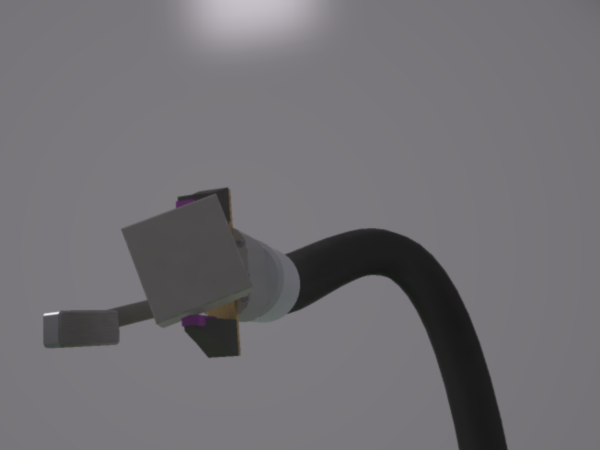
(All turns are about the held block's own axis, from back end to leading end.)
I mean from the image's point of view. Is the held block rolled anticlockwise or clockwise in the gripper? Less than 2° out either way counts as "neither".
Anticlockwise
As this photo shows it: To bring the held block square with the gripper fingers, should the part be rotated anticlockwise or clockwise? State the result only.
Clockwise
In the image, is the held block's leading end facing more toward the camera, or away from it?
Toward
